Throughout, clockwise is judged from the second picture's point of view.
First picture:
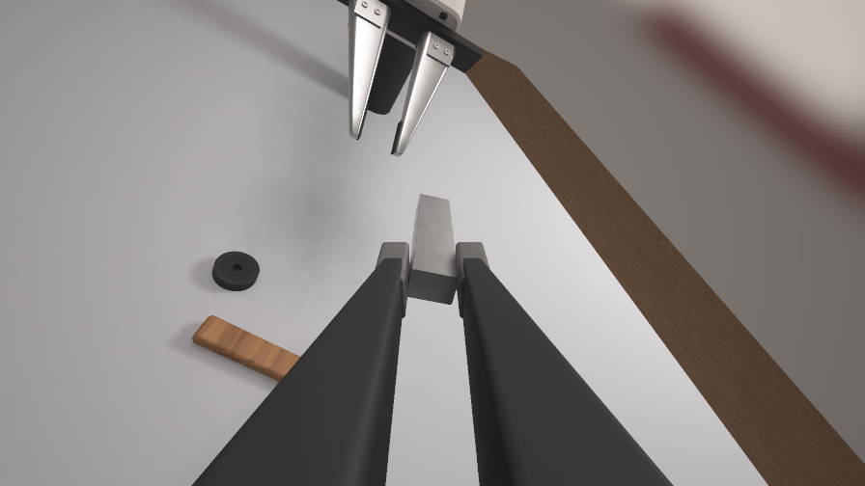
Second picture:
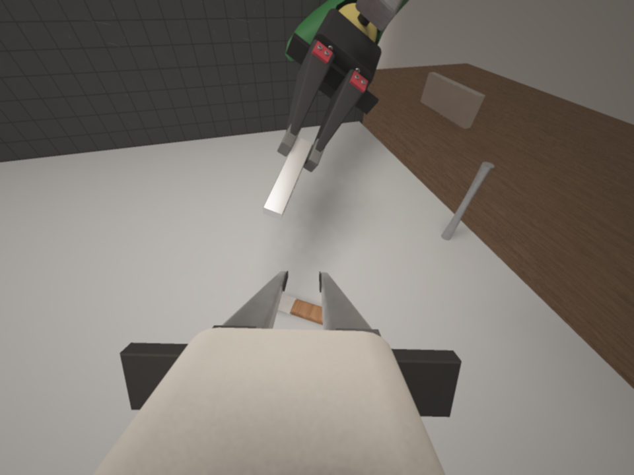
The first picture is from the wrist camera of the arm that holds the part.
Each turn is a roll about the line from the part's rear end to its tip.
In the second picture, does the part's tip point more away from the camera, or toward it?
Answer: Toward
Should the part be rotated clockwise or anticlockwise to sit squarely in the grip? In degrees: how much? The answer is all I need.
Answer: 13 degrees clockwise
